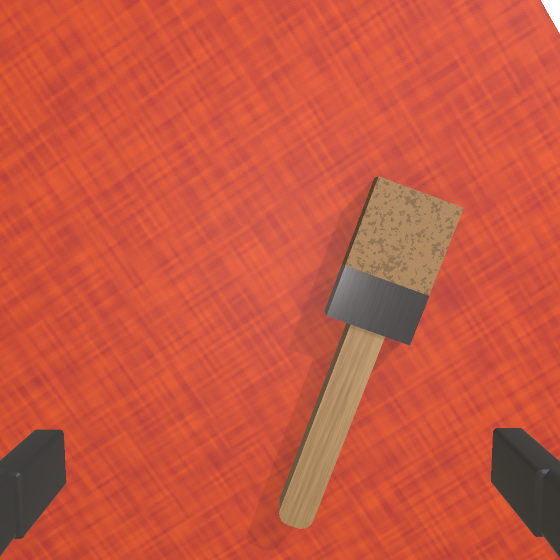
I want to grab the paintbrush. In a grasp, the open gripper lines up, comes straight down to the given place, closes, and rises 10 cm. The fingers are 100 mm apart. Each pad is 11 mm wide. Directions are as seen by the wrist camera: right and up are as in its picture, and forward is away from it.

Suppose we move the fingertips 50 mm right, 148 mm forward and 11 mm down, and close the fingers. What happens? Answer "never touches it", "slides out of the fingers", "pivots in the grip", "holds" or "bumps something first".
holds

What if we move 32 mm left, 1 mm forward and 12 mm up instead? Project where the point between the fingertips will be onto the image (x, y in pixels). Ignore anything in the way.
(144, 406)

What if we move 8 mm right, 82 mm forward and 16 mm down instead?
(301, 428)

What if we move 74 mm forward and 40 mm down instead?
(279, 500)

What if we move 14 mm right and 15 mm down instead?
(337, 520)

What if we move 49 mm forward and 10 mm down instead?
(279, 439)

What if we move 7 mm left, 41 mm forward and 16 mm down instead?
(257, 466)

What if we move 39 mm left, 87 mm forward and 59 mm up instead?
(180, 236)

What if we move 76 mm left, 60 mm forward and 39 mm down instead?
(59, 515)
